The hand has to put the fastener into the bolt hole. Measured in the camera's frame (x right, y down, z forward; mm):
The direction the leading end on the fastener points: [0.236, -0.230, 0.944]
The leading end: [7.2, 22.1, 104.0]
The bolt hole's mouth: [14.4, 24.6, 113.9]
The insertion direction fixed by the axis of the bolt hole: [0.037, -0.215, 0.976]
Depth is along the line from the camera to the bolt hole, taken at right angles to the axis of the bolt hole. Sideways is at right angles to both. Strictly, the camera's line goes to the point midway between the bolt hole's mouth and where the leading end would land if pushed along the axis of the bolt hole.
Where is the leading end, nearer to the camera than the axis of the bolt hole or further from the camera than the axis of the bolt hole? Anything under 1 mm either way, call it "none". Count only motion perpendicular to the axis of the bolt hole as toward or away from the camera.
nearer
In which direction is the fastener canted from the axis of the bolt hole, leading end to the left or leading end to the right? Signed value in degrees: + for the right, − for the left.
12
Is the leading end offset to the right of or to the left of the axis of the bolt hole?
left
